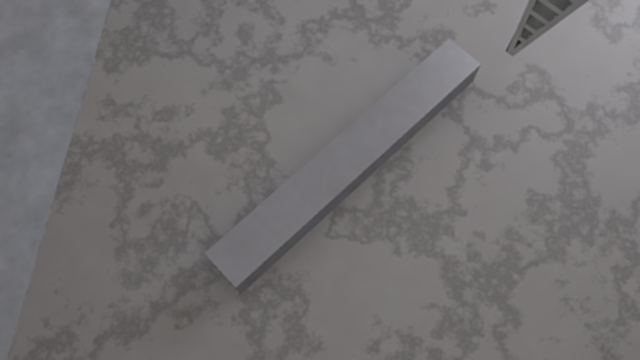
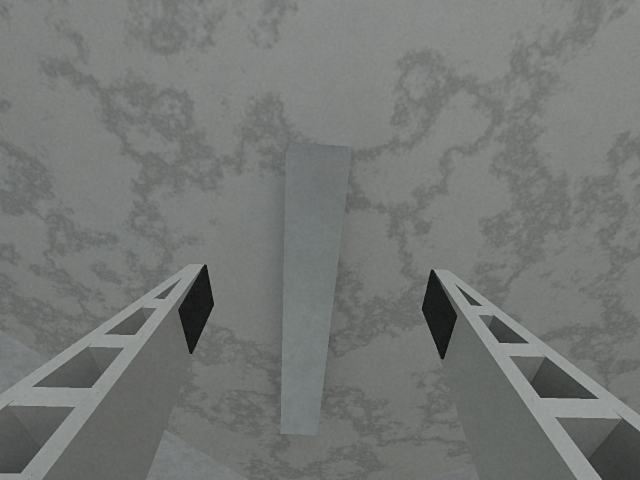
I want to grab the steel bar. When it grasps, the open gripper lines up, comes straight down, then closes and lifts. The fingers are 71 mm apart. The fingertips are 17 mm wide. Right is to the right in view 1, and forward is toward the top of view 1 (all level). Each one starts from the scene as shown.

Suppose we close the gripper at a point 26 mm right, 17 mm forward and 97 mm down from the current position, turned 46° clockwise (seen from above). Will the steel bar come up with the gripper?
No.

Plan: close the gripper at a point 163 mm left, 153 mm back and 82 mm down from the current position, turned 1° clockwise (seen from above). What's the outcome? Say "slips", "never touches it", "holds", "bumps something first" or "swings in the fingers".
swings in the fingers

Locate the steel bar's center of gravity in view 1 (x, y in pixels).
(350, 159)

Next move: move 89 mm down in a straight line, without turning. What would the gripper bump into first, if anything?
Nothing

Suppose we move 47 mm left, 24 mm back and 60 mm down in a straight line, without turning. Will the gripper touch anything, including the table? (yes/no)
no
